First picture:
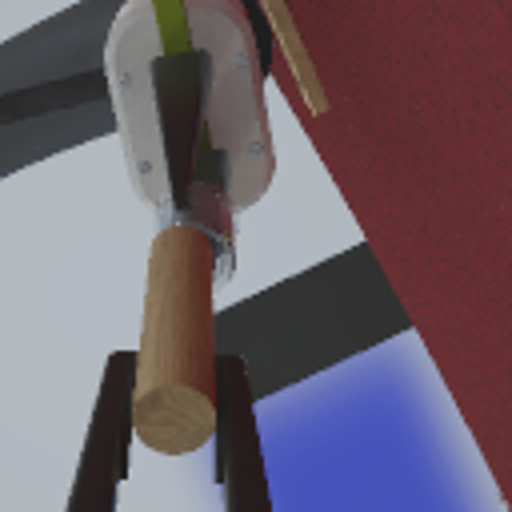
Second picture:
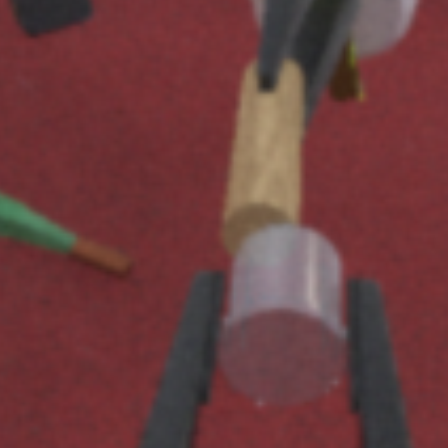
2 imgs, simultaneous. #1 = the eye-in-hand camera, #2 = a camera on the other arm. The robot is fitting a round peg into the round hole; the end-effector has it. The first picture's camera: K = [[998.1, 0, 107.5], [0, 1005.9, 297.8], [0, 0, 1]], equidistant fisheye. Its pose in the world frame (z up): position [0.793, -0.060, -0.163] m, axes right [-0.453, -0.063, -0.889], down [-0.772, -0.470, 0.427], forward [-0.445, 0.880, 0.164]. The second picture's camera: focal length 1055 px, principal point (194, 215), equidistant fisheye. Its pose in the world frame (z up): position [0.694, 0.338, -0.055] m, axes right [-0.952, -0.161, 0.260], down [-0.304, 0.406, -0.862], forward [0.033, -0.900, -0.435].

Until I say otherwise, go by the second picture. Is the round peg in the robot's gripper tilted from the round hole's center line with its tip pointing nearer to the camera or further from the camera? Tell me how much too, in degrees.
0 degrees

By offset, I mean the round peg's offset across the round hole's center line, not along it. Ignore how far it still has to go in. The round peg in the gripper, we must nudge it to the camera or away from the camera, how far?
Away from the camera, 2.6 mm.

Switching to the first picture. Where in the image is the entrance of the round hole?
(195, 262)

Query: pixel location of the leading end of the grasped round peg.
(180, 254)

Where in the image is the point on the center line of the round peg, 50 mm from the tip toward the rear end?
(176, 359)

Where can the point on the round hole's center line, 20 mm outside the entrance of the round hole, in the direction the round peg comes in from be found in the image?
(195, 298)

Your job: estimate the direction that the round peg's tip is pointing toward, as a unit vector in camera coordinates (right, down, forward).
[0.08, -0.44, 0.89]

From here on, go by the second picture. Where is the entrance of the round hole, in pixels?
(287, 268)

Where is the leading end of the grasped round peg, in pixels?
(259, 235)

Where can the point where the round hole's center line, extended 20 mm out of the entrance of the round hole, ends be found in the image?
(289, 212)

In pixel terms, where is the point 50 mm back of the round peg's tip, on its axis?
(270, 120)

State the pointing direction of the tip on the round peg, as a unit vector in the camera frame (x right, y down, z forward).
[-0.10, 0.53, -0.84]

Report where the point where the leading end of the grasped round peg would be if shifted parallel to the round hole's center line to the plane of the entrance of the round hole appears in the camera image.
(258, 254)

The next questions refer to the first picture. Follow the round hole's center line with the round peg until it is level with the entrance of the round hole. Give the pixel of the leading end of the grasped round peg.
(180, 243)

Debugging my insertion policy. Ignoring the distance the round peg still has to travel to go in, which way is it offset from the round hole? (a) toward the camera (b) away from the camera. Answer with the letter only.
a
